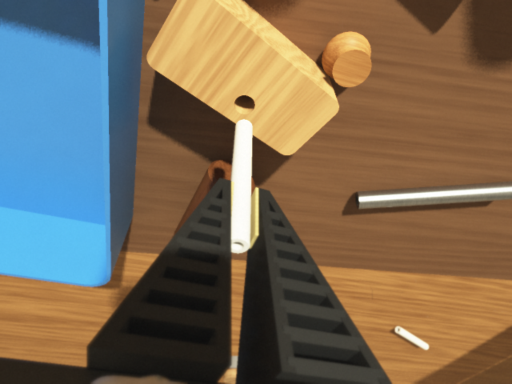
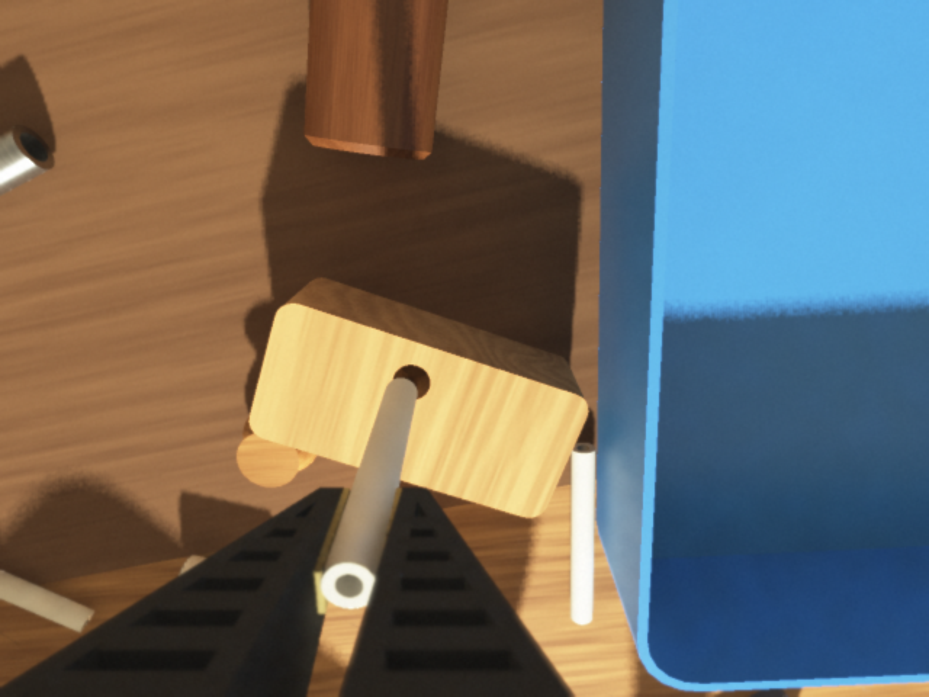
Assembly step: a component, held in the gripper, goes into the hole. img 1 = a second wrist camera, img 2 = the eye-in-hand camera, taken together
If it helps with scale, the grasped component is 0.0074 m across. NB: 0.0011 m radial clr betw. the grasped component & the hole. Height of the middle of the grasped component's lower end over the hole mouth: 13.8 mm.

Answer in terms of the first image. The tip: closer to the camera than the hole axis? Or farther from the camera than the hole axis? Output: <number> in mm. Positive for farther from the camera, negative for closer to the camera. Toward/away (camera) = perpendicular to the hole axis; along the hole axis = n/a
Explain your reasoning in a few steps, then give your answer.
The first image: tip at [243, 127], hole at [244, 104]
The second image: tip at [401, 393], hole at [411, 382]
Let g be the gap along the axis, d the offset away from the first image's camera, and s the offset to the right in the first image
s ≈ 0.2 mm
In the first image it looks 9.3 mm out along the axis: 0.48 g + 0.87 d = 9.3
In the second image it looks 2.9 mm out along the axis: 0.38 g - 0.81 d + 0.45 s = 2.9
Solving: g = 13.9 mm, d = 3.0 mm
Final answer: +3.0
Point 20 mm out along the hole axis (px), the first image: [243, 129]
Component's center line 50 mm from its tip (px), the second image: [366, 522]
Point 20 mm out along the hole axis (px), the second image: [403, 416]
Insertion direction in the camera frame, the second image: [0.00, -0.32, 0.95]
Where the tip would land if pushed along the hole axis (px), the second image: [407, 371]
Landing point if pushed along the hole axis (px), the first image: [244, 110]
